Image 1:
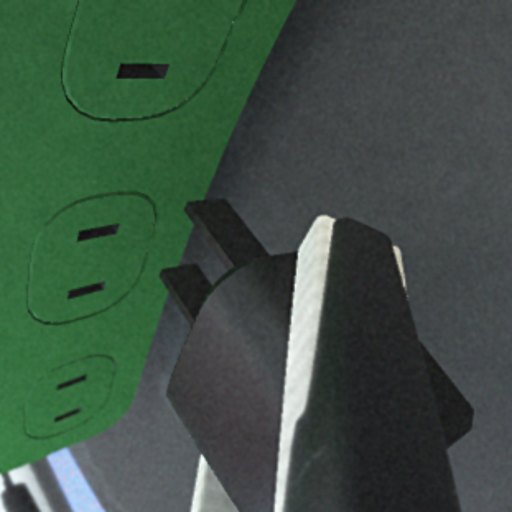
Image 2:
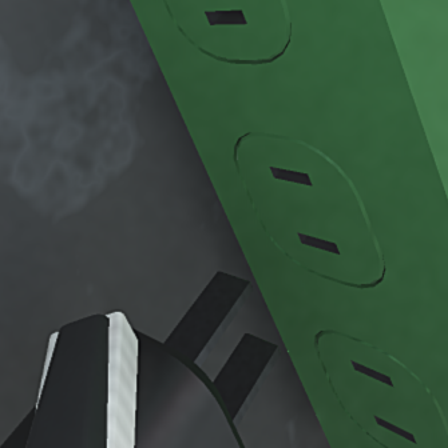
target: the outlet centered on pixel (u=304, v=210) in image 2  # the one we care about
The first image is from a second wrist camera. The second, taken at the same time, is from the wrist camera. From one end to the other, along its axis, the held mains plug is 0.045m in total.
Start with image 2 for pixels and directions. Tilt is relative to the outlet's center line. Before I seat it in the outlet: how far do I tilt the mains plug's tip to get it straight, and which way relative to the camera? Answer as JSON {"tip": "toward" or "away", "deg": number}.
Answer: {"tip": "toward", "deg": 2.0}
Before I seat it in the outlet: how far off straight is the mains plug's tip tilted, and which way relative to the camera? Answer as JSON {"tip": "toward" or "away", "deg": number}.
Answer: {"tip": "away", "deg": 2.0}
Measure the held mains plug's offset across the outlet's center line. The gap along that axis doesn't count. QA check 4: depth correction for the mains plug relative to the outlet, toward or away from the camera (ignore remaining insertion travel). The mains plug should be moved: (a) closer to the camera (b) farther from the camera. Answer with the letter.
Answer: a
